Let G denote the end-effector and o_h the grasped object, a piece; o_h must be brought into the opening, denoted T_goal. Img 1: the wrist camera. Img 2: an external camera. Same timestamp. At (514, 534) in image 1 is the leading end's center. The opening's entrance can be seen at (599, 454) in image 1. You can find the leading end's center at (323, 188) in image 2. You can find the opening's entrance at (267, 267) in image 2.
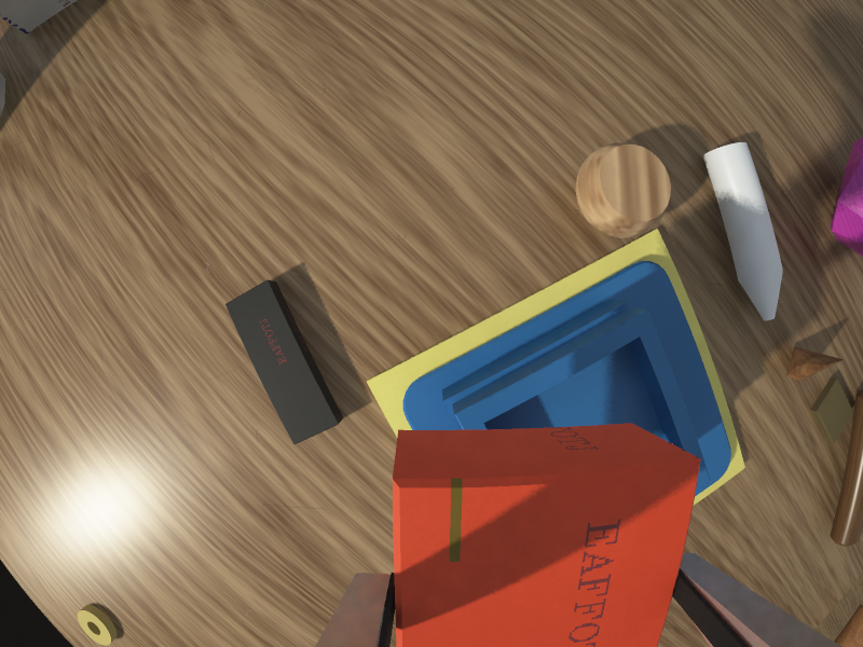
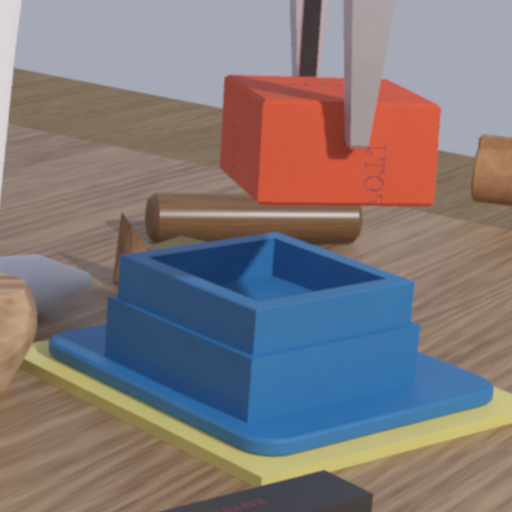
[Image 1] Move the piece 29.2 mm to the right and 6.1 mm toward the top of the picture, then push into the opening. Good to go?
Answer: No. Tilt the piece's tail end 2.6° to the left, pivoting on its leading end. Twist it 28.1° anticlockwise, as seen from its tail end. Then make that move, and guide it straight in.
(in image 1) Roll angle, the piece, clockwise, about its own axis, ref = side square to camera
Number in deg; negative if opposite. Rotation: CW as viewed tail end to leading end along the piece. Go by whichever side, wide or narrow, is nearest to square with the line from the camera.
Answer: 24.4
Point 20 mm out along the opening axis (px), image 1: (627, 480)
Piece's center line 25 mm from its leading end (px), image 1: (545, 604)
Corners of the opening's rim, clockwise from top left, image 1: (483, 423), (639, 336), (692, 477), (554, 559)
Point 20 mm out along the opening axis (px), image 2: (272, 199)
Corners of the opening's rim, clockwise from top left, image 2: (147, 257), (274, 237), (386, 278), (258, 301)
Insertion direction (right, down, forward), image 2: [-0.08, 0.96, 0.27]
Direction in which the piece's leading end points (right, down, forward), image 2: [-0.06, 0.97, 0.23]
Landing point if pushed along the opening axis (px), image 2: (313, 297)
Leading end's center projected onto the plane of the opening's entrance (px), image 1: (495, 480)
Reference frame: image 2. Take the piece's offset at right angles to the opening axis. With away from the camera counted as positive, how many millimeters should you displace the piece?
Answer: 26.5 mm
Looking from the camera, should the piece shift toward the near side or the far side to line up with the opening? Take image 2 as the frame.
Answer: Far side
